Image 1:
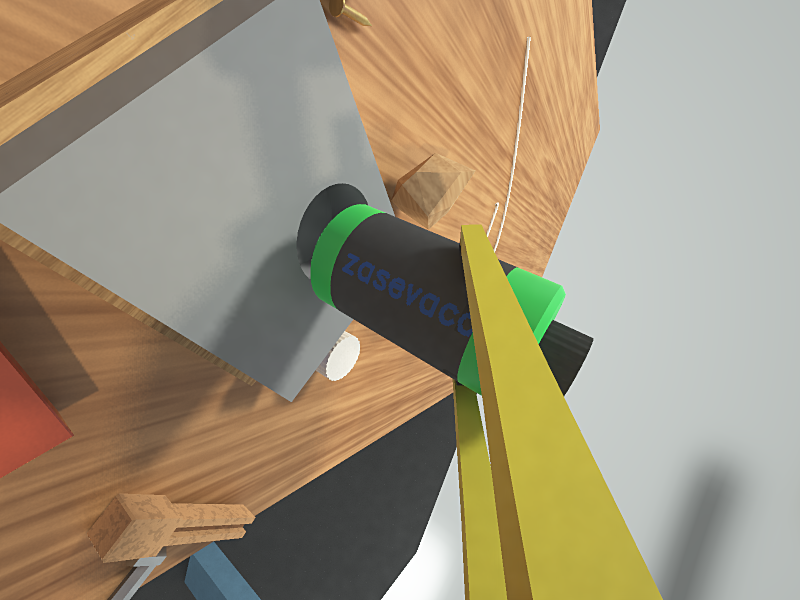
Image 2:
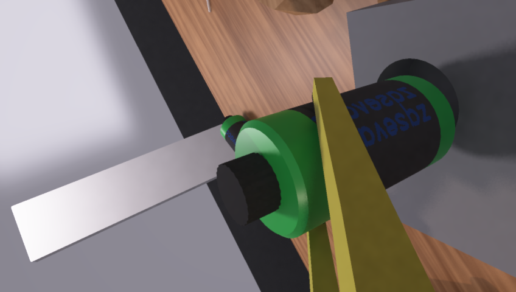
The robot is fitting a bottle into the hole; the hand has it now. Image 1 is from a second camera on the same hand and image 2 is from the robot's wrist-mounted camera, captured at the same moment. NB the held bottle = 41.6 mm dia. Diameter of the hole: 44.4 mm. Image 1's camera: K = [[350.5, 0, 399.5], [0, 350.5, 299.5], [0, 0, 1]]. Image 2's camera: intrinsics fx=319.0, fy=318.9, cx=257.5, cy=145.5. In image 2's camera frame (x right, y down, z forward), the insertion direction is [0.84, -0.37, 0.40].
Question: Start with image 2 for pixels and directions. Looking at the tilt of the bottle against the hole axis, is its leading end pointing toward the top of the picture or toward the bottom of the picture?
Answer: down
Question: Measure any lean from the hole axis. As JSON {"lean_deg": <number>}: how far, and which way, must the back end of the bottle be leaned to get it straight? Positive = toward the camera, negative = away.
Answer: {"lean_deg": -5}
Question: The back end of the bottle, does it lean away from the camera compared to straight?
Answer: No
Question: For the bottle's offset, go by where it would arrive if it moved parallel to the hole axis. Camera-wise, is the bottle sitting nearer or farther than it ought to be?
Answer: nearer
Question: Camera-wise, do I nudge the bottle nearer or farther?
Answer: farther
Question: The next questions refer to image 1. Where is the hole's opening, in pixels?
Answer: [337, 236]
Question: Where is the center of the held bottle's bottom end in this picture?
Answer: [346, 253]
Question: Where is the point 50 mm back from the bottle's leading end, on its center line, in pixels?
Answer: [454, 308]
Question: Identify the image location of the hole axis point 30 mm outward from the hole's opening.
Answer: [393, 256]
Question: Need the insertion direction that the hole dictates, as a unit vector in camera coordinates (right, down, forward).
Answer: [-0.81, -0.35, 0.48]
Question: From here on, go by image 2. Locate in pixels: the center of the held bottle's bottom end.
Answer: [409, 121]
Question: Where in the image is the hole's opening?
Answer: [411, 104]
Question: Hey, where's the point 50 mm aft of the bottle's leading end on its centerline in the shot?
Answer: [327, 155]
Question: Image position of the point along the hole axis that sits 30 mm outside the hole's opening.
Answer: [368, 126]
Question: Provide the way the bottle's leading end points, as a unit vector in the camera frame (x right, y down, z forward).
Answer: [0.84, -0.29, 0.46]
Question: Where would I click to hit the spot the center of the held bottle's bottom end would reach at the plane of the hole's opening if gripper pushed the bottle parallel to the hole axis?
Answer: [427, 111]
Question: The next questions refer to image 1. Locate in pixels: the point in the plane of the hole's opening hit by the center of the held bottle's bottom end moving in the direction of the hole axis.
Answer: [324, 245]
